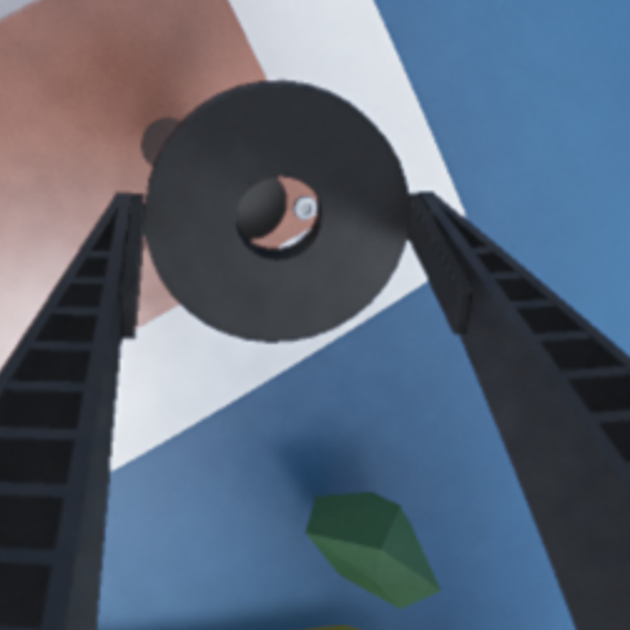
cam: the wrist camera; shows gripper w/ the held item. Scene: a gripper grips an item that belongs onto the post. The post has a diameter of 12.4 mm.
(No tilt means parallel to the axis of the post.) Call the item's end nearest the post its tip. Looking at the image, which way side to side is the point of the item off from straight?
Right
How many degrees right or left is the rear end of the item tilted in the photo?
14° left.
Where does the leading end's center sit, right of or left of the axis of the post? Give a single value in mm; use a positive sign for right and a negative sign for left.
2
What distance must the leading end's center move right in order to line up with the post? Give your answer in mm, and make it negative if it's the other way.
-2
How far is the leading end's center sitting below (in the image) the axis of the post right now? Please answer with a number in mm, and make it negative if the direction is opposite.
-1
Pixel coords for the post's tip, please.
x=252, y=204
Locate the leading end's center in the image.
x=275, y=207
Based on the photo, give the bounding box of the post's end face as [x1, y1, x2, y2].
[217, 168, 287, 240]
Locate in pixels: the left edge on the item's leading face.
x=145, y=206
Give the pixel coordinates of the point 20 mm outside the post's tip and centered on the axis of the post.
x=294, y=234
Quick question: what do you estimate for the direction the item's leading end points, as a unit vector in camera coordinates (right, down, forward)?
[0.00, -0.18, 0.98]
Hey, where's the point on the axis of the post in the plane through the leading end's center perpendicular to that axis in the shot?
x=263, y=211
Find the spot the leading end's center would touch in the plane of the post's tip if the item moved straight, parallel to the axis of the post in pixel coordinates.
x=264, y=200
